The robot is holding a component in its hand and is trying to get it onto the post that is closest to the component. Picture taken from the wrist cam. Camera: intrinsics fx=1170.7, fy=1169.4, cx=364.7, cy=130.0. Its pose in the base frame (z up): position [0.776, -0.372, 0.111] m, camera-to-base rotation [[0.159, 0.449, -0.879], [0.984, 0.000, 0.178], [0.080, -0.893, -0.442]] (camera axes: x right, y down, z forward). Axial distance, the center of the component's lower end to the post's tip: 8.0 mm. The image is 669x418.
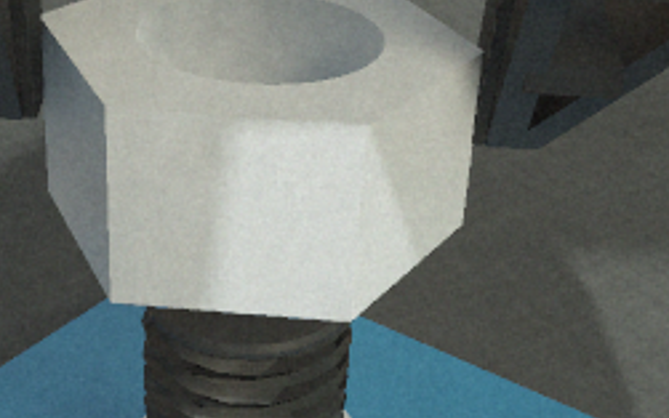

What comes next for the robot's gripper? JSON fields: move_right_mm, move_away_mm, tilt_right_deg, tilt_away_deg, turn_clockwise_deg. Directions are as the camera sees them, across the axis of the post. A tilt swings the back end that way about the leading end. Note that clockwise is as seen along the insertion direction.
{"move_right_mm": -0.1, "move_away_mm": 0.0, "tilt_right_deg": 0, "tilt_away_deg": 0, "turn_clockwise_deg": 0}
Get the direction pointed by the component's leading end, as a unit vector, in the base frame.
[0.00, 0.01, -1.00]
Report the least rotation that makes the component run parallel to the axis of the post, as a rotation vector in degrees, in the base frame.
[0, 0, 0]
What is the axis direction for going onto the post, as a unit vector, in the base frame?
[0.00, 0.00, -1.00]
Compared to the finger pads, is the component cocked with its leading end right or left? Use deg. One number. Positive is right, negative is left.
1
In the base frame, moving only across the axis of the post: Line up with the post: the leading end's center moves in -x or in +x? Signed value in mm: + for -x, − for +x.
0.1
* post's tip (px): (250, 285)
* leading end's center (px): (255, 210)
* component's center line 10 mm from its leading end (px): (259, 109)
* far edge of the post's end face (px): (253, 233)
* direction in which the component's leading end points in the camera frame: [-0.07, 0.89, 0.44]
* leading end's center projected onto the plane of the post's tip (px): (251, 285)
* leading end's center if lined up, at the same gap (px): (254, 210)
